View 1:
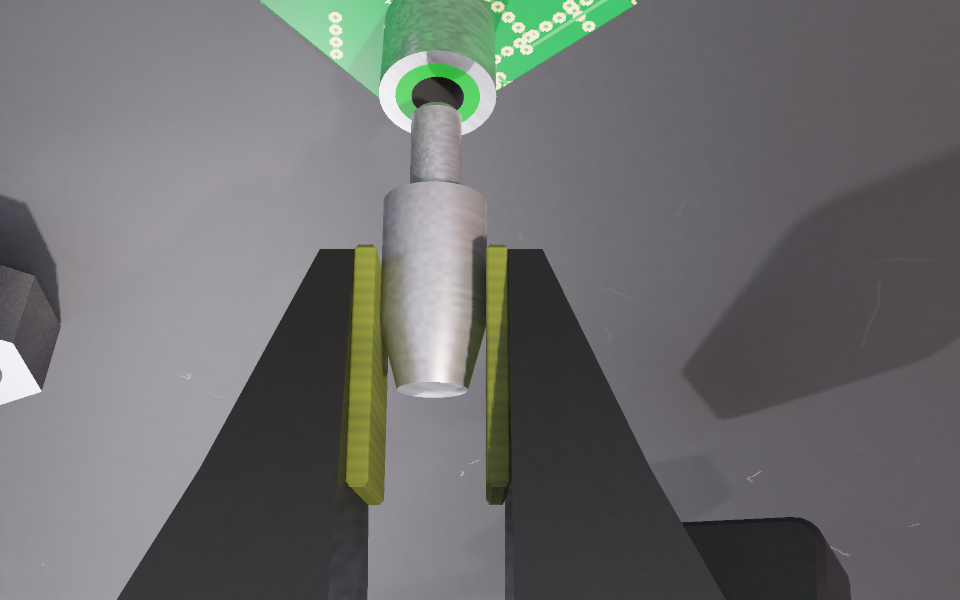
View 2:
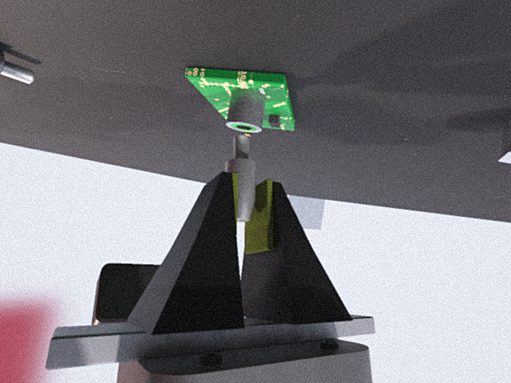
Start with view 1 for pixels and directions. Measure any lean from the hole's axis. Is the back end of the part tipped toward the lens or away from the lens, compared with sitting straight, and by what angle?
Away from the lens, 17.9°
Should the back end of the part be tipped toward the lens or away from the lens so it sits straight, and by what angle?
Toward the lens, 17.9°
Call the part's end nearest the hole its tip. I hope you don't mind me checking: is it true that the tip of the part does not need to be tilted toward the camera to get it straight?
Yes
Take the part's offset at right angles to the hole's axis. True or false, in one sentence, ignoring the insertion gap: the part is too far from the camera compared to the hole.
False, it is not too far from the camera.
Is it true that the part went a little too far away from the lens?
No
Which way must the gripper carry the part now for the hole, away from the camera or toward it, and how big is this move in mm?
Away from the camera, 1 mm.
